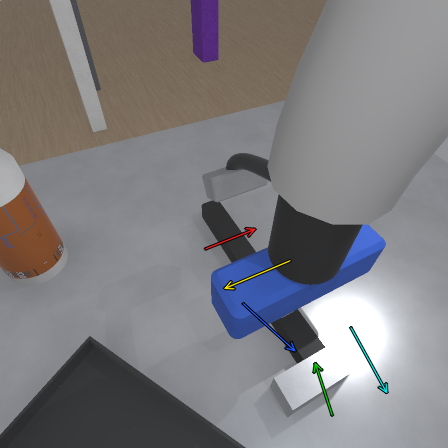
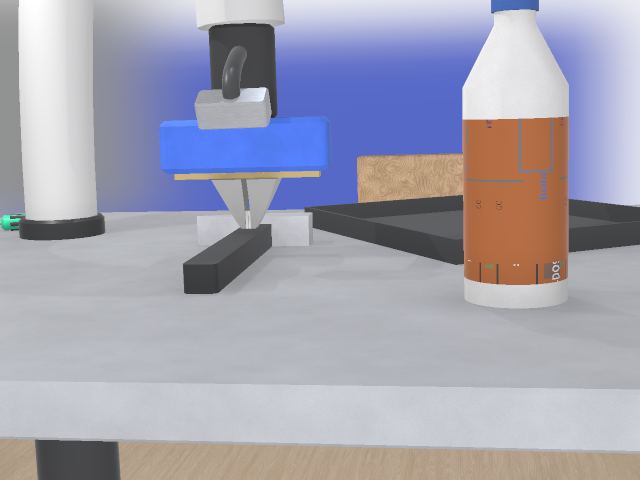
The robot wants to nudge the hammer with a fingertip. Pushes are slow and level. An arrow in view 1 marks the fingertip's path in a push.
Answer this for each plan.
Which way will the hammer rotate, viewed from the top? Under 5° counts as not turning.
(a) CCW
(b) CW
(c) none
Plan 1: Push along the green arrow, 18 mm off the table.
c
